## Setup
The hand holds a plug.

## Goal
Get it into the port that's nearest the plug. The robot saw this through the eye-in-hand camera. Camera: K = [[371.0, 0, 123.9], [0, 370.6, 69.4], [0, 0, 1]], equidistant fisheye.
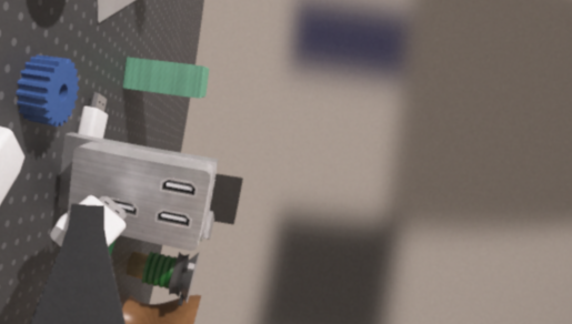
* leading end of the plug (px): [114, 206]
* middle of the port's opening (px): [121, 206]
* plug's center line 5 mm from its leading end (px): [108, 211]
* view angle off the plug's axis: 38.1°
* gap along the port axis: 4.4 mm
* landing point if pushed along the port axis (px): [117, 203]
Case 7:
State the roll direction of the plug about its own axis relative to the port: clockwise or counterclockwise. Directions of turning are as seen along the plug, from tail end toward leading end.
clockwise
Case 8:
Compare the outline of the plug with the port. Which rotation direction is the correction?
Counterclockwise
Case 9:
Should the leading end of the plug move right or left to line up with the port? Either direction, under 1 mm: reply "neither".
right
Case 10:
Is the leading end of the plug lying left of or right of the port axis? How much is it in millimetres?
left, 2.0 mm
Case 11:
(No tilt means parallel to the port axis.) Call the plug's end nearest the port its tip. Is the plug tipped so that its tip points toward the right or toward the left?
Its tip points toward the right.
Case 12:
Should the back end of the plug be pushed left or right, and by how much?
Right, 6.9°
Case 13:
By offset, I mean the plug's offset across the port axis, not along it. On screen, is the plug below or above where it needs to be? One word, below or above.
above
